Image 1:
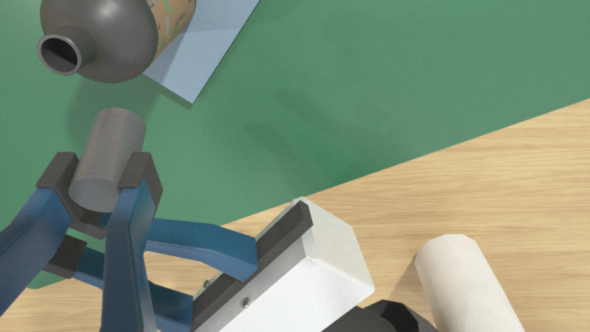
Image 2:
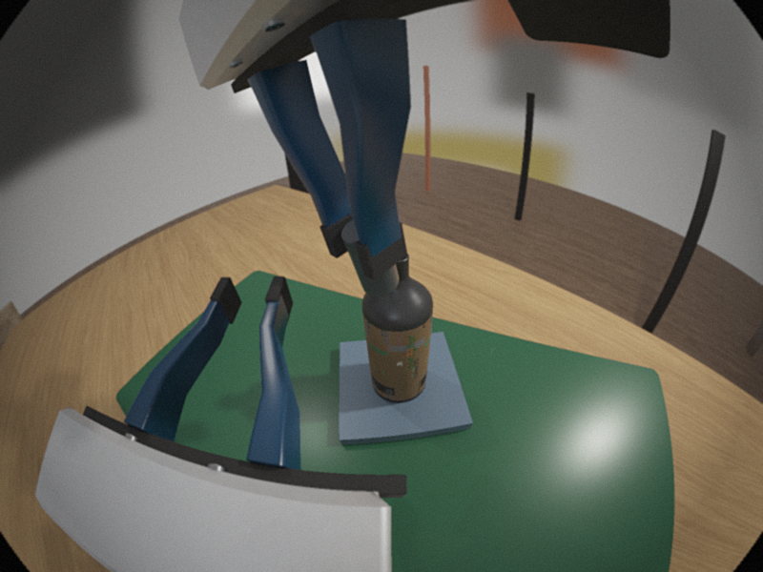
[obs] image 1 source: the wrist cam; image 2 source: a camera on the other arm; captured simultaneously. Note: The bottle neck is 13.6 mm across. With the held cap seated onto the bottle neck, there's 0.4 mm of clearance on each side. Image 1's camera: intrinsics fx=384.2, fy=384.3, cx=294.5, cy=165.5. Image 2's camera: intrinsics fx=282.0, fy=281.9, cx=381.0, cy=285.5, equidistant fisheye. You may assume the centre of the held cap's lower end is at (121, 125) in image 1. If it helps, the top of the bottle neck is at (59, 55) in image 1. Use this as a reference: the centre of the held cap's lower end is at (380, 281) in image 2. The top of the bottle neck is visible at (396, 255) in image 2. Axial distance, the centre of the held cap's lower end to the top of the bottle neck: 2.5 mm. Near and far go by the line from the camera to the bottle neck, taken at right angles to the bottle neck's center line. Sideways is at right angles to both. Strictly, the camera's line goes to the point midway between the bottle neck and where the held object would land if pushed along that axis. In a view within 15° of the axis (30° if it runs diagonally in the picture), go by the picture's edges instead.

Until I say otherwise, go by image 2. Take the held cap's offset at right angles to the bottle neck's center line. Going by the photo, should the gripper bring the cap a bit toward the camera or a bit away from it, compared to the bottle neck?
A bit away from the camera, 27 mm.
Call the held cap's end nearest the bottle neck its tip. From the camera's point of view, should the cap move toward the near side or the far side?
Toward the far side.
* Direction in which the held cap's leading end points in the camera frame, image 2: [0.20, 0.63, 0.75]
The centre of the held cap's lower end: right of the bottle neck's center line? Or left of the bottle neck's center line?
Left
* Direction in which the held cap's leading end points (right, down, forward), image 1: [-0.10, -0.75, 0.66]
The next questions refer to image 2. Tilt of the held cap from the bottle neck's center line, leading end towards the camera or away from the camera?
Away
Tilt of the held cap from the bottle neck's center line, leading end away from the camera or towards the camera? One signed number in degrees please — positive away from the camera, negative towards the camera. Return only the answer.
13.9
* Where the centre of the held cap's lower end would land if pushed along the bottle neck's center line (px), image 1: (123, 122)
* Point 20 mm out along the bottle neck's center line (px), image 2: (395, 220)
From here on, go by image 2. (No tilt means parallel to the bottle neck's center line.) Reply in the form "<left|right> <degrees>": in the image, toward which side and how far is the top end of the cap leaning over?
left 8.7
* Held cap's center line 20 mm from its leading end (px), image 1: (108, 168)
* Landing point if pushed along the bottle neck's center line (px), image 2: (380, 286)
